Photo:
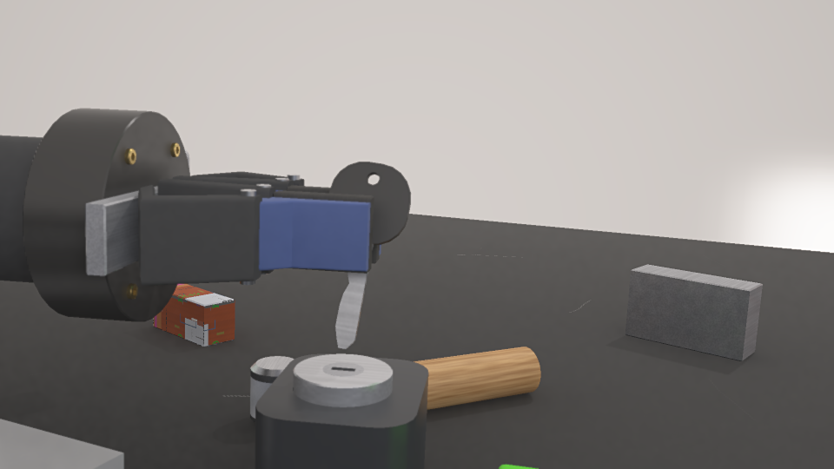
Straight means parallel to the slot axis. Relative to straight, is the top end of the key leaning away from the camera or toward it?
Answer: It leans 17 degrees away from the camera.
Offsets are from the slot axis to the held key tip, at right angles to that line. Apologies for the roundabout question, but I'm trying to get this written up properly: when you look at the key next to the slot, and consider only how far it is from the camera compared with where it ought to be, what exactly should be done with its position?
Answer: Move it farther from the camera
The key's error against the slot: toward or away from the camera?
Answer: Toward
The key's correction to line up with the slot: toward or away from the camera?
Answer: Away
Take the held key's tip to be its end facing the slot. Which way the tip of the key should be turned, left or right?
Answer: It should be turned to the right.
